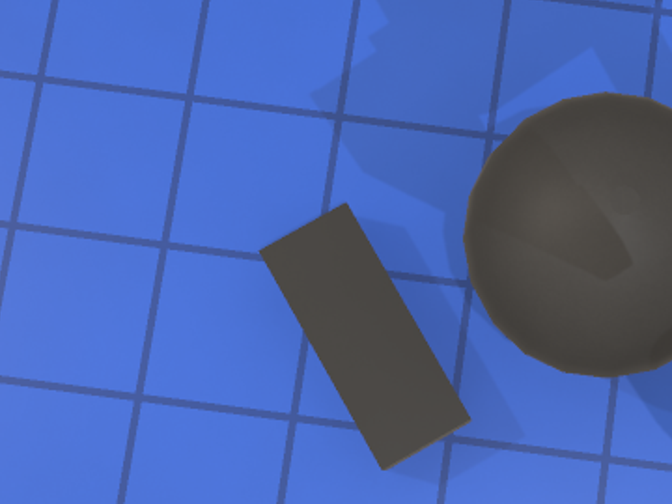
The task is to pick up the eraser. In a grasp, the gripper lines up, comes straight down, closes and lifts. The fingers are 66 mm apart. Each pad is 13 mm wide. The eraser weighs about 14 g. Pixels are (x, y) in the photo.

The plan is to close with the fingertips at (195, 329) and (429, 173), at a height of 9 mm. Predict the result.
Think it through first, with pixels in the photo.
Way in: clear.
The fingers overlap it by 3 mm from their tips.
Width at the pads: 23 mm
Once gripped, the pads press on it head-on.
Weight: about 14 g
Center of mass: (366, 337), 24 mm horizontally from the middle of where it's gripped
The pads can hold that.
Answer: It's held firmly, and lifts cleanly.
